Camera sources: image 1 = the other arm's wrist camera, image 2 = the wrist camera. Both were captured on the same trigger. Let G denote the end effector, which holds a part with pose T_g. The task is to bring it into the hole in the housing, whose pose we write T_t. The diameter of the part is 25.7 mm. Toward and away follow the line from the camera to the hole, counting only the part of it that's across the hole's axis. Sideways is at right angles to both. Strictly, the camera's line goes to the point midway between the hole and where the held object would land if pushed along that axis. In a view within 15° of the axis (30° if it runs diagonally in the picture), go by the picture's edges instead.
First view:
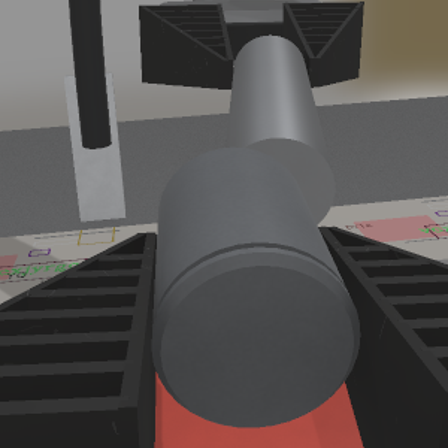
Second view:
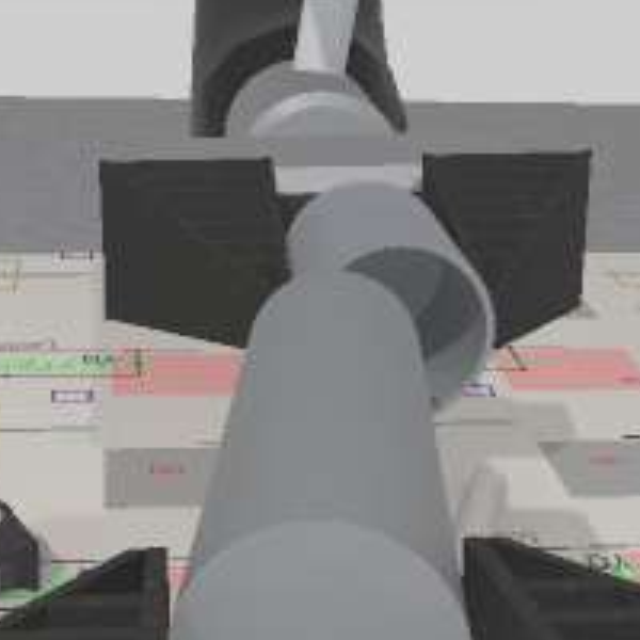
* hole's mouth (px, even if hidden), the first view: [231, 216]
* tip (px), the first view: [277, 190]
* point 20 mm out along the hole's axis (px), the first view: [224, 178]
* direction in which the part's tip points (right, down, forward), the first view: [-0.07, 0.39, -0.92]
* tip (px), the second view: [333, 354]
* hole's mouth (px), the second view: [398, 333]
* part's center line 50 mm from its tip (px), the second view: [327, 476]
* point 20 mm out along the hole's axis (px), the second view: [419, 378]
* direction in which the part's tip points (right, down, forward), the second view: [0.07, -0.26, 0.96]
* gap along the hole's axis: 10.8 mm
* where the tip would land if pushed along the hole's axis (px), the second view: [326, 330]
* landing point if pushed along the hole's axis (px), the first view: [285, 211]
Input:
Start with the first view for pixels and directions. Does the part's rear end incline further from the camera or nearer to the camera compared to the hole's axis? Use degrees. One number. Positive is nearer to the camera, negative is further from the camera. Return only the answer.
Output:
1.6
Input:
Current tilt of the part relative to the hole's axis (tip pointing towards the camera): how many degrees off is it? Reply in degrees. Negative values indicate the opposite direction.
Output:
-1.6
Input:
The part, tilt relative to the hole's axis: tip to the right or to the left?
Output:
left
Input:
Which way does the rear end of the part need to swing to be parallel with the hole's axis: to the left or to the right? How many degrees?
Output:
left, 7.7°
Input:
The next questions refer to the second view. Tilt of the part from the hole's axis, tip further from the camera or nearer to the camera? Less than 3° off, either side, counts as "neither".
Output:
further
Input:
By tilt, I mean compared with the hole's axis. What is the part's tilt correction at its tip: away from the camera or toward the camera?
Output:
The tip needs 5.9° toward the camera.
